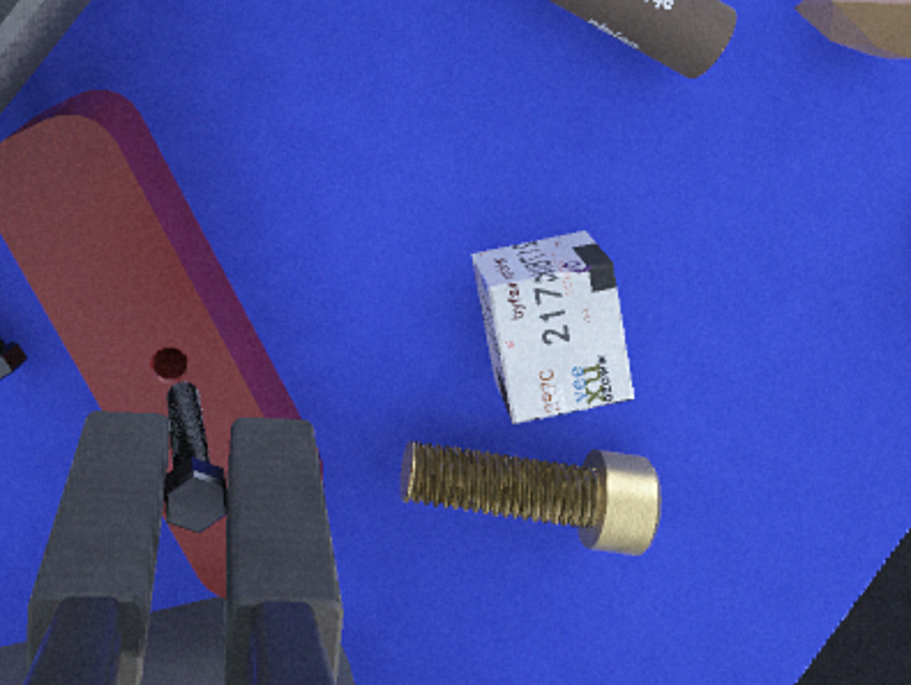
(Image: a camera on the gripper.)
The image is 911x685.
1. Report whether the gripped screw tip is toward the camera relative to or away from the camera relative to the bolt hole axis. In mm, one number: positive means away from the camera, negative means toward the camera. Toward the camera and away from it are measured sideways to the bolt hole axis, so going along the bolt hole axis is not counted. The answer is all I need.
-4

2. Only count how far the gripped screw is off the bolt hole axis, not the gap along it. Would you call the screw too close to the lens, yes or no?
Yes

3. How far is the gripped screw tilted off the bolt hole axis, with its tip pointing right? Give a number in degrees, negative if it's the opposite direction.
-9.4

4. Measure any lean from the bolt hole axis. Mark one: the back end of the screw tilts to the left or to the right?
right

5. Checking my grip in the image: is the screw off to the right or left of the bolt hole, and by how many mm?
Right, 3 mm

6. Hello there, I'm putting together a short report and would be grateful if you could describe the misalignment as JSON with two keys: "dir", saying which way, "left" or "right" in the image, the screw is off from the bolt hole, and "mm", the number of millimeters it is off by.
{"dir": "right", "mm": 3}
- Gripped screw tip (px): [182, 395]
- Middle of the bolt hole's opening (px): [169, 364]
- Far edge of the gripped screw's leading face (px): [178, 410]
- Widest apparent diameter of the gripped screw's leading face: 32 px
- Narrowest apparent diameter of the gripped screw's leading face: 29 px
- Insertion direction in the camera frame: [-0.03, -0.22, 0.97]
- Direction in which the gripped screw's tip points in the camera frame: [-0.19, -0.25, 0.95]
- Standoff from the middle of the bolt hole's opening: 20 mm
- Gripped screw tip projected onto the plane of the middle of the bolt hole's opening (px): [195, 346]
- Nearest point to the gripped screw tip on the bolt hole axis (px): [154, 416]
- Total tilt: 9.5 deg
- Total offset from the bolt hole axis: 5 mm
